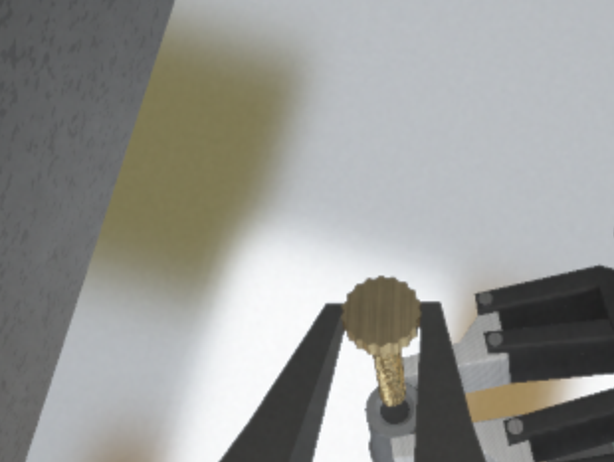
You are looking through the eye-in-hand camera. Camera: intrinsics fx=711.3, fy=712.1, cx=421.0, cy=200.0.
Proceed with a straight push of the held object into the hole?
Yes. It's lined up and straight, so guide it straight in.
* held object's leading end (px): [392, 393]
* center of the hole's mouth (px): [394, 408]
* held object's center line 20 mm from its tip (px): [388, 363]
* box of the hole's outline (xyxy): [379, 394, 409, 422]
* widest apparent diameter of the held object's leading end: 26 px
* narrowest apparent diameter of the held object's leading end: 25 px
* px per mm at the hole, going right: 3.3
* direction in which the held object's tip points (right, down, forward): [0.02, 0.61, 0.79]
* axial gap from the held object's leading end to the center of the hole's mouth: 0.0109 m
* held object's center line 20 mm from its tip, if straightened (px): [388, 363]
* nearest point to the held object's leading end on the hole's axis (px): [392, 393]
